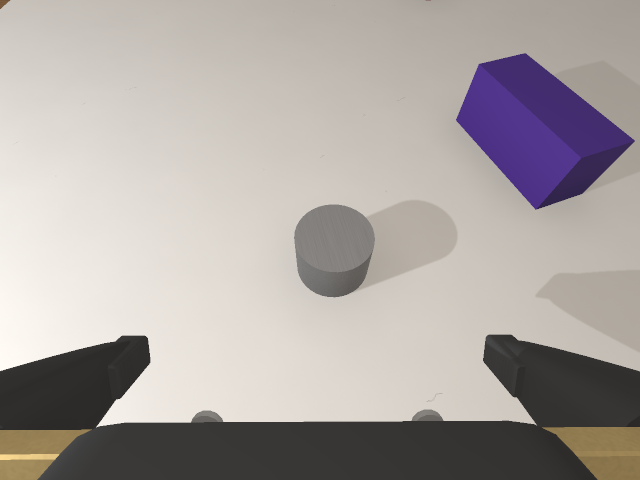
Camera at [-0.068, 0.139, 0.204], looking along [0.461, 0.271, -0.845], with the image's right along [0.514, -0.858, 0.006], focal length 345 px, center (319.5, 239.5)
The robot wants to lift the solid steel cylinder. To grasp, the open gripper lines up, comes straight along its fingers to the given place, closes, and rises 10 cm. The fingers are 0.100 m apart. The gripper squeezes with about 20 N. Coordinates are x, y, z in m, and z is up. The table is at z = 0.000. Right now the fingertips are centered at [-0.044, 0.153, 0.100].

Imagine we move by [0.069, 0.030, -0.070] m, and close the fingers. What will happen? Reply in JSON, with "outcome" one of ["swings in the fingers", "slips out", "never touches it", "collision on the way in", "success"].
{"outcome": "success"}

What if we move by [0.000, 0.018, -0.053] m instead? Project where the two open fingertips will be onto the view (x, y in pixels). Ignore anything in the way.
[170, 360] and [396, 360]

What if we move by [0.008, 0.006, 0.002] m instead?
[152, 315] and [475, 314]

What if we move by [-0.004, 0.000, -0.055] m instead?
[196, 391] and [429, 390]

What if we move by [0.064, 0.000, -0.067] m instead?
[286, 280] and [468, 280]

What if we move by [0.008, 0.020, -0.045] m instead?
[173, 336] and [402, 335]

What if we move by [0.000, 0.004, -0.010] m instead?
[154, 351] and [458, 350]

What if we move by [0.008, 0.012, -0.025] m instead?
[168, 332] and [430, 331]

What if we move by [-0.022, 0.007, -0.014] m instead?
[98, 413] and [421, 411]
